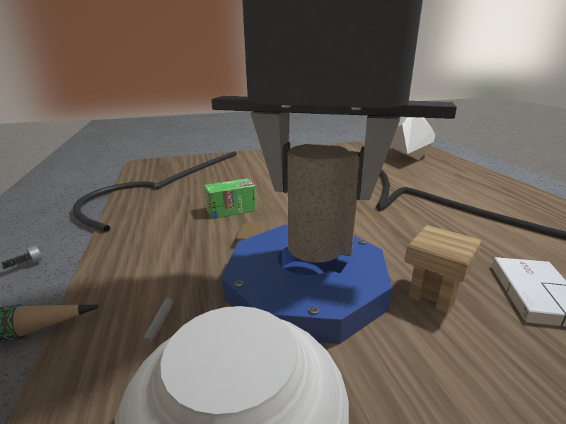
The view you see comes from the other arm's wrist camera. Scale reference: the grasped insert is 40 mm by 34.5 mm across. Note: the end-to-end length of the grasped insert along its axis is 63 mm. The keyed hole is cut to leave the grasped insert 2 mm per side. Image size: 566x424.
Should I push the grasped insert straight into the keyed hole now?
No. Twist the grasped insert 13.8° clockwise, as seen from its top. Shift the grasped insert 4.9 mm left and 2.1 mm away from the camera. Then slide it straight in.
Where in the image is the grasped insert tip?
(315, 248)
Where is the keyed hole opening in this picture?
(307, 256)
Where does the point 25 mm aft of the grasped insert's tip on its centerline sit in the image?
(316, 213)
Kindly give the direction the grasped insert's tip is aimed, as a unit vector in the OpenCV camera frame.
[0.01, 0.90, 0.44]
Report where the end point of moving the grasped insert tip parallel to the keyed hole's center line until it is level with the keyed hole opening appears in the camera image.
(314, 258)
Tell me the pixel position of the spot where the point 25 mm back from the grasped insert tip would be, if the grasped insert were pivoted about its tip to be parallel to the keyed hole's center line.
(316, 213)
